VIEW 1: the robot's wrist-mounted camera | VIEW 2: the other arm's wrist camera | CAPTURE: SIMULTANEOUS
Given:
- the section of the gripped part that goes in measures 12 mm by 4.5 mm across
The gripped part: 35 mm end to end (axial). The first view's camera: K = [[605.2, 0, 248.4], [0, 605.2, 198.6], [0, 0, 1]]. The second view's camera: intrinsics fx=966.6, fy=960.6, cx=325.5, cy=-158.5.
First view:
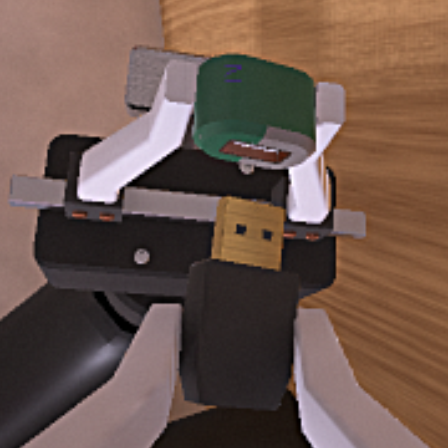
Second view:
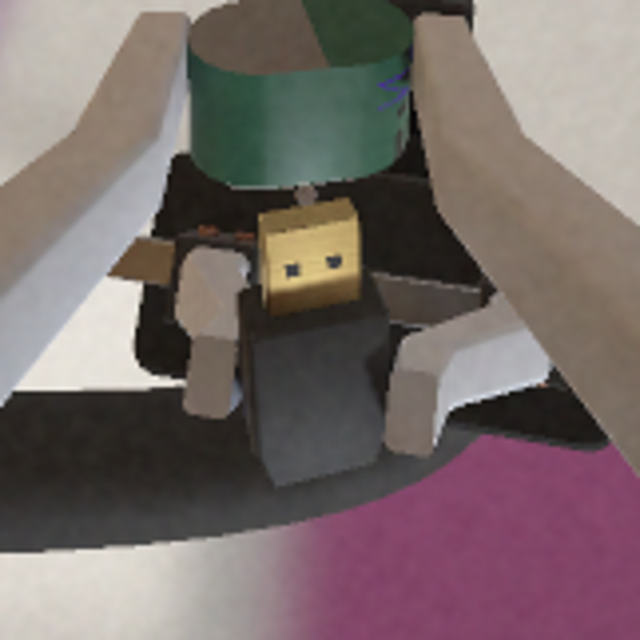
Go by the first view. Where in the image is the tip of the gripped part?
(251, 204)

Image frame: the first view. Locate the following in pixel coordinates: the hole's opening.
(255, 152)

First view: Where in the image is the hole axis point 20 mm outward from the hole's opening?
(254, 249)

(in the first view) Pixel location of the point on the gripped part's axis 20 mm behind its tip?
(240, 313)

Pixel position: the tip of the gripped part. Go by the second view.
(307, 214)

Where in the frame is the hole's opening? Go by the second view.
(298, 151)

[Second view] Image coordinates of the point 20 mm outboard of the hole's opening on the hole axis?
(293, 285)

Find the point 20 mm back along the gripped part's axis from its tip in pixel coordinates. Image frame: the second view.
(313, 351)

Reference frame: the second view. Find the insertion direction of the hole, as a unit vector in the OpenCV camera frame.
[0.04, -0.94, -0.33]

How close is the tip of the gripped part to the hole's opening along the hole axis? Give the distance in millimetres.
12.4 mm

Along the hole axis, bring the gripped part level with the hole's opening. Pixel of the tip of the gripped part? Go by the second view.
(311, 131)

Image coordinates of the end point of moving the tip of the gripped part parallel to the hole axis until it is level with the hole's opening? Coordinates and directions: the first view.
(252, 143)

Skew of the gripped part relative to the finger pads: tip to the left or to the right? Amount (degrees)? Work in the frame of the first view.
4.2 deg right

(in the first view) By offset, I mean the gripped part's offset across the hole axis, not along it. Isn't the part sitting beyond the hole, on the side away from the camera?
No

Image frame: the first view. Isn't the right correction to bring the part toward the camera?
No

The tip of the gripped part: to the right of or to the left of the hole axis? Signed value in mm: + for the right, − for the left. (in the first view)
-0.6

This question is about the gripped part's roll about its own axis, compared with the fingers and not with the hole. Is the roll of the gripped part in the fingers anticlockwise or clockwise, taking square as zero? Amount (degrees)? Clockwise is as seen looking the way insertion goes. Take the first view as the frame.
24.9 deg clockwise

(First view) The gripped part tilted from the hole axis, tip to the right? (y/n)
Yes

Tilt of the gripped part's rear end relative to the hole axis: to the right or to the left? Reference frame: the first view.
Left

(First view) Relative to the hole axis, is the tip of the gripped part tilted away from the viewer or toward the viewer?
Toward

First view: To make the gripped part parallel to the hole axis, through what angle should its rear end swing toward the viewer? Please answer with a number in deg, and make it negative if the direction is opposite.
5.8
